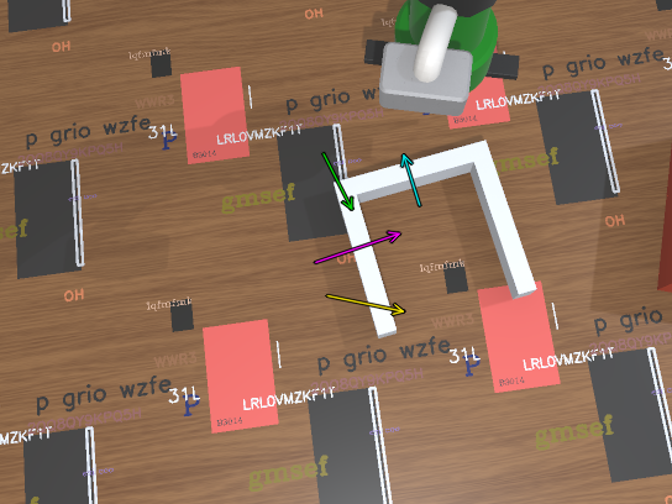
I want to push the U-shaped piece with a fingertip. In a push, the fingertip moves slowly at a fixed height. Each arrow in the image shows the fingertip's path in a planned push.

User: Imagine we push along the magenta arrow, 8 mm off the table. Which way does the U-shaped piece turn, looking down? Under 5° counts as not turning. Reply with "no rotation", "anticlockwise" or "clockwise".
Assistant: no rotation

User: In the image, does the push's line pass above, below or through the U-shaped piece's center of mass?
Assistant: Through it

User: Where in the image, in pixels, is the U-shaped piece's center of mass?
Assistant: (426, 220)

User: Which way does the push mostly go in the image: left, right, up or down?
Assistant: right

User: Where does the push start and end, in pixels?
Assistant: From (315, 262) to (399, 233)
